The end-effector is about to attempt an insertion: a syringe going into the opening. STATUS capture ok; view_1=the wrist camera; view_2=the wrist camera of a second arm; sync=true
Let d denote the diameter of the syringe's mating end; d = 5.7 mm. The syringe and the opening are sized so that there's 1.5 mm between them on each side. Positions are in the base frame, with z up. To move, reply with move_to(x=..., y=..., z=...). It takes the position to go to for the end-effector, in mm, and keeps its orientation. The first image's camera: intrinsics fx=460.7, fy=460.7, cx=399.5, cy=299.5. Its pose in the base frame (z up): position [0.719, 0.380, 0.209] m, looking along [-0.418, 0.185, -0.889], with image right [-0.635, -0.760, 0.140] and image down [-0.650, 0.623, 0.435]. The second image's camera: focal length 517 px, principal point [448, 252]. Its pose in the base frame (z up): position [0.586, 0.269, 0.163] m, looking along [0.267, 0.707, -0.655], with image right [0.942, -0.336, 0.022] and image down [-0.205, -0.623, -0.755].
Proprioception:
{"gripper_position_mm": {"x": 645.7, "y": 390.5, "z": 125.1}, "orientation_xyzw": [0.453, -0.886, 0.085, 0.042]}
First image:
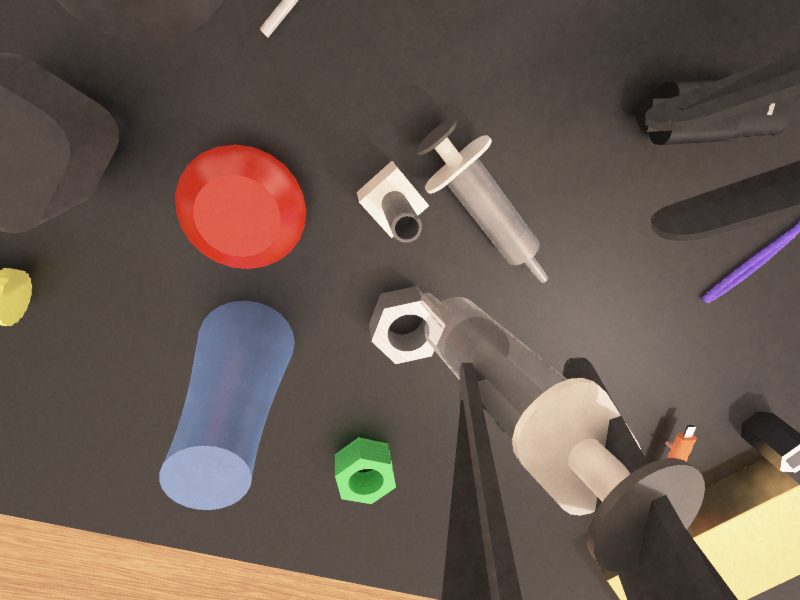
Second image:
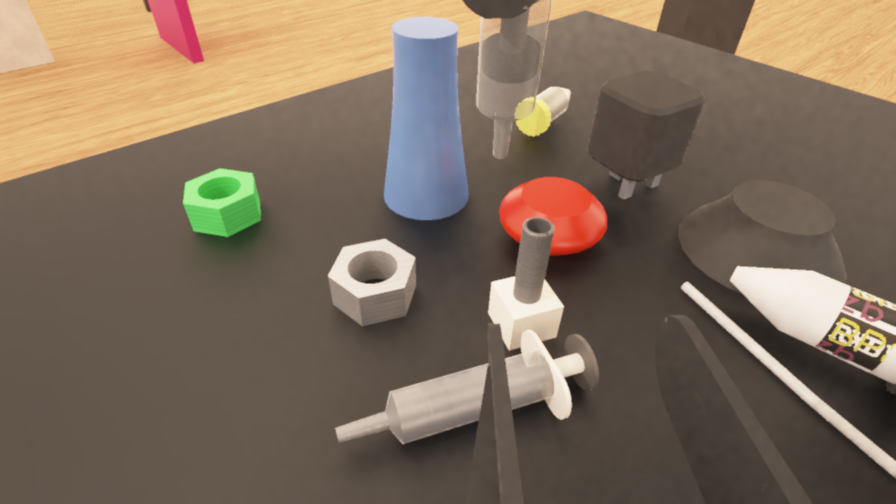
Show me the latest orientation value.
[0.453, -0.886, 0.085, 0.042]
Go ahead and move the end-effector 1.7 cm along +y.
move_to(x=645.7, y=407.5, z=125.1)
